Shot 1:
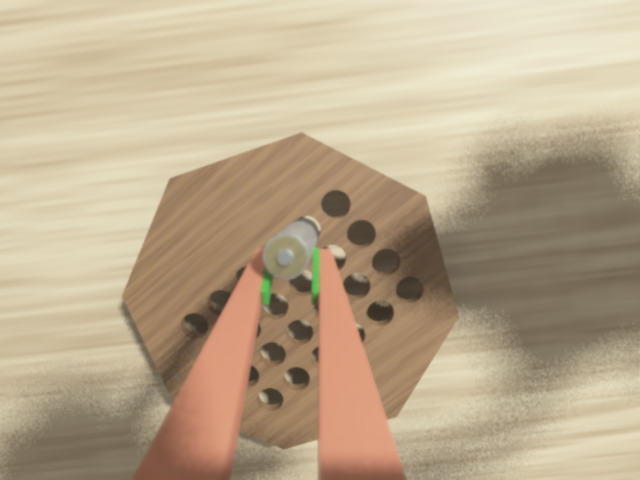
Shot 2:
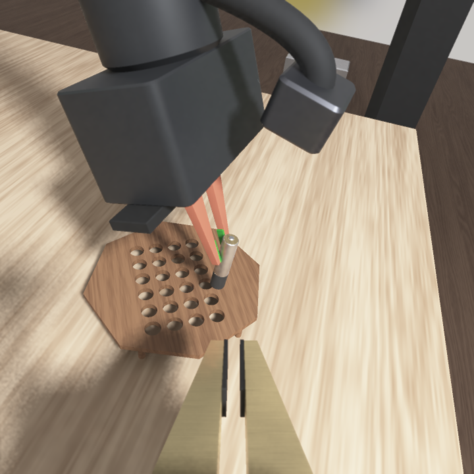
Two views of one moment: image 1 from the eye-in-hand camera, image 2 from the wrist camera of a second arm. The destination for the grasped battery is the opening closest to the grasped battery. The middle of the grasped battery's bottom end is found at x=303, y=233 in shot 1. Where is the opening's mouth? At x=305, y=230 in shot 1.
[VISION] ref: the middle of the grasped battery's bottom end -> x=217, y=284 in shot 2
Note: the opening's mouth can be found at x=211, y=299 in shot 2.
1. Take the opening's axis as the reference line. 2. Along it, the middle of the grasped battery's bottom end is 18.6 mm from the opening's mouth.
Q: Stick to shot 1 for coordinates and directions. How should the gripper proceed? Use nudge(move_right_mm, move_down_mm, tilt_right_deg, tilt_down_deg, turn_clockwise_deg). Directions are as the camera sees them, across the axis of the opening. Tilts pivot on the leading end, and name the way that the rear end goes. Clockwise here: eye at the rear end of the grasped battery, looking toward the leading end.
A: nudge(0.2, 3.0, 3, 6, 0)
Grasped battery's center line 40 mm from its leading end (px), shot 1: x=288, y=253
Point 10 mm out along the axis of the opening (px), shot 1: x=305, y=236
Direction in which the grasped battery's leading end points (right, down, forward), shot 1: [0.05, -0.14, 0.99]
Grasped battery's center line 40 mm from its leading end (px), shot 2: x=229, y=243
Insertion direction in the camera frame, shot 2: [-0.13, 0.73, 0.67]
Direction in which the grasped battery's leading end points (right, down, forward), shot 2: [-0.24, 0.72, 0.65]
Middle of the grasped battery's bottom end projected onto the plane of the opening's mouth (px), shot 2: x=215, y=300
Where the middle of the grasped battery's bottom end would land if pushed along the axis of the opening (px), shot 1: x=305, y=222
